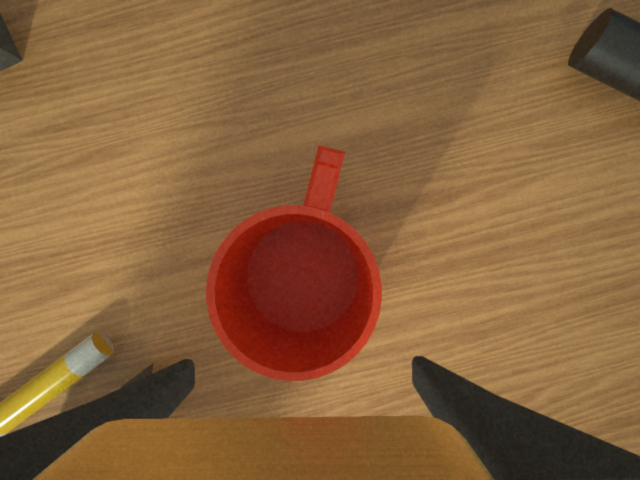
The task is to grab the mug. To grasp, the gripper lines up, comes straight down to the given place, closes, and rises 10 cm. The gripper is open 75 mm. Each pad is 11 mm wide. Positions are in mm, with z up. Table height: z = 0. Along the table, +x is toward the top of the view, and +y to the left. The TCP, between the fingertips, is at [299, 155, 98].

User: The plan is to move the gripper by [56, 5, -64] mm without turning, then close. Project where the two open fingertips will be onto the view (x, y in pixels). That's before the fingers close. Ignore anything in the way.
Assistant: [223, 219] and [374, 216]

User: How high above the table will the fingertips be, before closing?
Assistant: 35 mm

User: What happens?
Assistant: It's held firmly, and lifts cleanly.
